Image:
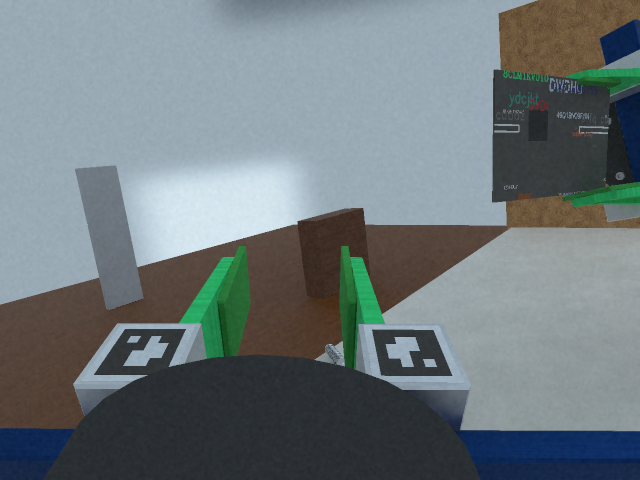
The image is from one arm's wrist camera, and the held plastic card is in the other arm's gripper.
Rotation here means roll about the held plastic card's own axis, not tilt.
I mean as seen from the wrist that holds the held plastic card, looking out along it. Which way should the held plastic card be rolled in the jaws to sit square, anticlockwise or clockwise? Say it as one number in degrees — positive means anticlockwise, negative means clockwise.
-13.7
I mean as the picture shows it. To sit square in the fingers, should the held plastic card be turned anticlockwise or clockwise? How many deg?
Anticlockwise, 13.7°
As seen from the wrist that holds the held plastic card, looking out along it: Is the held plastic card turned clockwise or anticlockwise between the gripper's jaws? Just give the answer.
Anticlockwise
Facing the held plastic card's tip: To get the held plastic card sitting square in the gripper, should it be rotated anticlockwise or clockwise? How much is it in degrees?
Anticlockwise, 13.7°
